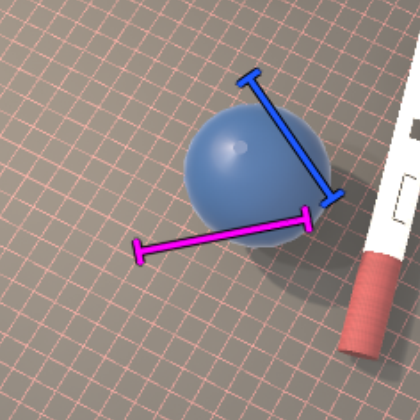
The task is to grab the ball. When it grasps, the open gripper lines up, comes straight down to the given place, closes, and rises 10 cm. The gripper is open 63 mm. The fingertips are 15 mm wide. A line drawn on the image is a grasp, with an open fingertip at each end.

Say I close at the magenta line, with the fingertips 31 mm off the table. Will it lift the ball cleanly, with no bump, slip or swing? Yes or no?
No
